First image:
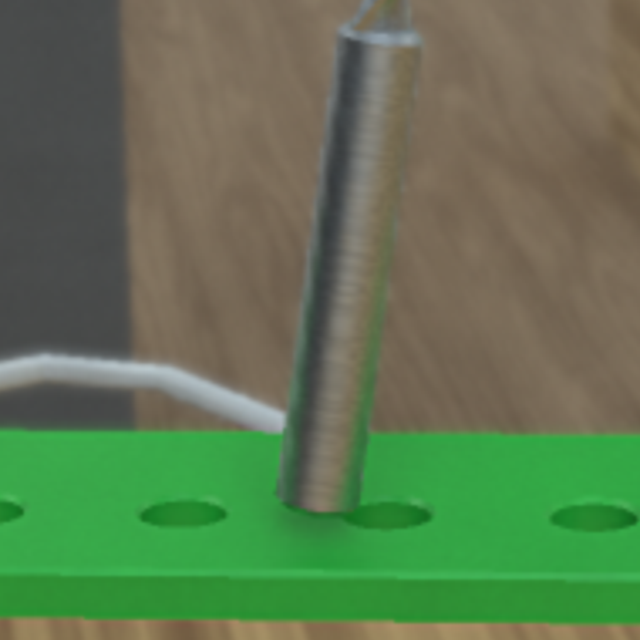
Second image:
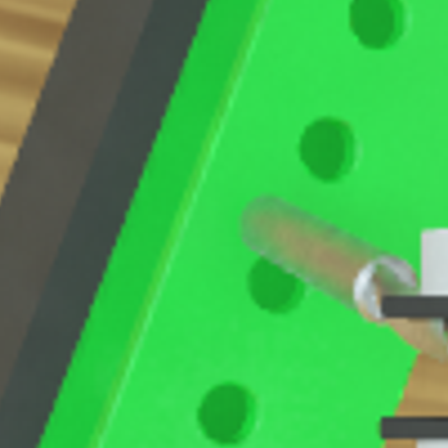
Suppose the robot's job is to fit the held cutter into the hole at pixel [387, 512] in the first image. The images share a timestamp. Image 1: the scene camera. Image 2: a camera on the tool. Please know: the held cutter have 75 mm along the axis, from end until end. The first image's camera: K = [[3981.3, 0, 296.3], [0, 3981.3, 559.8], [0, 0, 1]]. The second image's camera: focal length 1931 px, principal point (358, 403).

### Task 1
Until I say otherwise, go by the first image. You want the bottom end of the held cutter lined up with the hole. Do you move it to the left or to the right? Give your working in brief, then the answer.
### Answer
Leading end at (316, 506), hole at (387, 512)
Gap along the axis ≈ 2.1 mm
Pushed straight in, it lands at (316, 534)
Its miss has a component of 71.3 px to the left
Scale that way ≈ 14.37 px/mm
Offset = 71.3 / 14.37 = 5.0 mm
Final answer: Right

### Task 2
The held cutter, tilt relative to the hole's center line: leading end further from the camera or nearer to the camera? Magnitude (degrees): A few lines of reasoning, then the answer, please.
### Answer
If it were straight, the held cutter would be seen about 70° from end-on
It's seen about 72° from end-on
Its back end leans 72 - 70 = 2° further from the camera, so its leading end points nearer to the camera
Final answer: 2° nearer

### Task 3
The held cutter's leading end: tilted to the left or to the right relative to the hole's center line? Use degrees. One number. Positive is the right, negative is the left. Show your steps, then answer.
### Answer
Leading end at (316, 506)
30 mm back along its center line: (374, 80)
If it were straight, that would be at (308, 81)
The difference has a component of 66.3 px to the right
At about 15.07 px/mm, that's 66.3 / 15.07 = 4.4 mm
Its back end leans asin(4.4 / 30) = 8° that way, so its leading end points to the left
Final answer: -8

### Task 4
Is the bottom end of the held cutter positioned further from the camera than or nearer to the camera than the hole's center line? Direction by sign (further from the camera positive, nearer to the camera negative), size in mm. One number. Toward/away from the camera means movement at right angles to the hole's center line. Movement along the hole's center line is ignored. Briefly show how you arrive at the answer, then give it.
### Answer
The first image: leading end at (316, 506), hole at (387, 512)
The second image: leading end at (265, 223), hole at (280, 281)
Let g be the gap along the axis, d the offset away from the first image's camera, and s the offset to the right in the first image
s ≈ -5.0 mm
In the first image it looks 0.5 mm out along the axis: 0.94 g + 0.35 d = 0.5
In the second image it looks -2.4 mm out along the axis: 0.33 g + 0.93 d - 0.15 s = -2.4
Solving: g = 2.1 mm, d = -4.1 mm
Final answer: -4.1
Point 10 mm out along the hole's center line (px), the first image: (386, 376)
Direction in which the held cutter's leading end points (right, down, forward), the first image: [-0.13, 0.94, 0.32]
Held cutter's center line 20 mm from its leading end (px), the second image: (333, 261)
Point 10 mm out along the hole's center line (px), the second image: (314, 286)
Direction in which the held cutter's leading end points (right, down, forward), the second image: [-0.35, -0.26, 0.90]
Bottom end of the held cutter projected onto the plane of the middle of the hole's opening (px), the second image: (258, 222)

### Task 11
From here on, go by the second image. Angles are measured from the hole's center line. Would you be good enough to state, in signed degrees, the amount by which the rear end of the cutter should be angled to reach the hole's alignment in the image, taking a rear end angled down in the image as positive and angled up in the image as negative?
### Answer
-9°

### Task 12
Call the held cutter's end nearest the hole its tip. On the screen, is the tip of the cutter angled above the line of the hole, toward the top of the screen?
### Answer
Yes
